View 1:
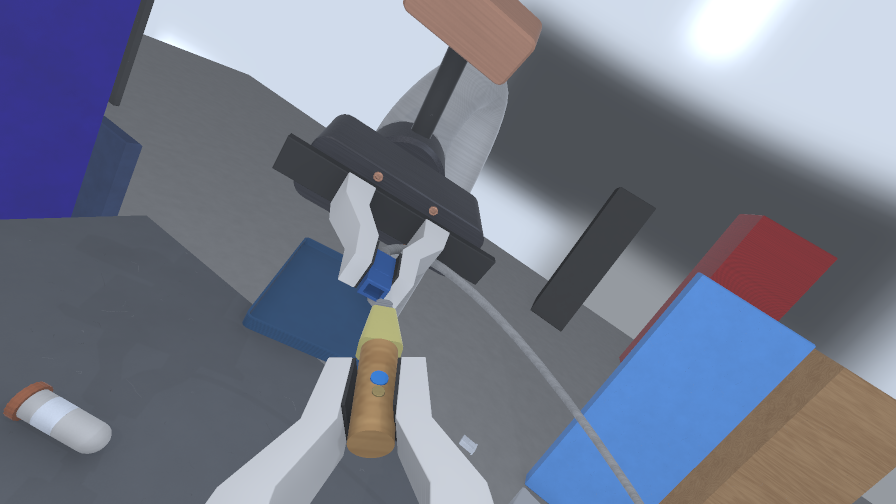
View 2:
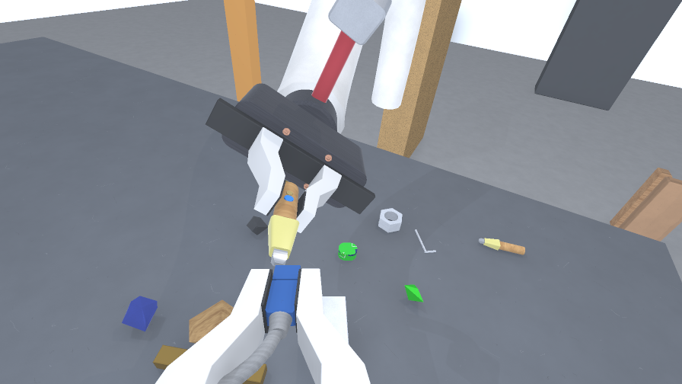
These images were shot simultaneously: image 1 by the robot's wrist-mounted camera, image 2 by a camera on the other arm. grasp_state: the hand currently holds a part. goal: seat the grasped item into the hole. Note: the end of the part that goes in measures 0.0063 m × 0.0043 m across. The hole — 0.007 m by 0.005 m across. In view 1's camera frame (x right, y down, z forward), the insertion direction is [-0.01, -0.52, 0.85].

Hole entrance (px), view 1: (373, 291)
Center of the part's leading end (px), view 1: (384, 301)
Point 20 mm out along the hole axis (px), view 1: (365, 325)
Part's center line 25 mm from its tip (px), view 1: (379, 346)
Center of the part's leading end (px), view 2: (278, 264)
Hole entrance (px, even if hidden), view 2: (288, 272)
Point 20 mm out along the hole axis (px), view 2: (293, 242)
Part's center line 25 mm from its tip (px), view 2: (283, 228)
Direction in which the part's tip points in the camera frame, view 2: [0.07, 0.53, -0.84]
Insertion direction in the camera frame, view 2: [0.03, 0.48, -0.88]
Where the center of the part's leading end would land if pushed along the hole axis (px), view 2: (276, 270)
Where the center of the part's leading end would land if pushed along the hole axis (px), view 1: (385, 296)

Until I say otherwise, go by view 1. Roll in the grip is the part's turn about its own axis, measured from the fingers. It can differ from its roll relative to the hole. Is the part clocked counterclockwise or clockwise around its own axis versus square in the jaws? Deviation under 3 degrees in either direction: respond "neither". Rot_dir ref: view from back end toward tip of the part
Clockwise

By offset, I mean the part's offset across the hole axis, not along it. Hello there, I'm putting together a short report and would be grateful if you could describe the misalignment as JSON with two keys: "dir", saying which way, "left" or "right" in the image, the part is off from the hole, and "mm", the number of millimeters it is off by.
{"dir": "right", "mm": 4.8}

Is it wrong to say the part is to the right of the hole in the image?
No

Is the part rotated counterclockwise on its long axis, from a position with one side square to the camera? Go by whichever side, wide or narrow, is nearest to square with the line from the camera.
No

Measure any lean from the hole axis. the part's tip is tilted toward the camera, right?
no

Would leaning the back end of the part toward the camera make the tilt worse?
Yes

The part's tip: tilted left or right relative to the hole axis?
Left

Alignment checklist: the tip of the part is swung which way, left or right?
left

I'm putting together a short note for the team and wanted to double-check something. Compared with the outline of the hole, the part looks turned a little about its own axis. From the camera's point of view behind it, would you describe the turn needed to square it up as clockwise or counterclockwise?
Clockwise

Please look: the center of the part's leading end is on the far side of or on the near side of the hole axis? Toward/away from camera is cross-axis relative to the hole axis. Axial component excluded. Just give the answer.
Far side

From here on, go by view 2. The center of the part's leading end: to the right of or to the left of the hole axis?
Left

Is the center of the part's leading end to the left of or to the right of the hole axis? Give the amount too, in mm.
4.9 mm left
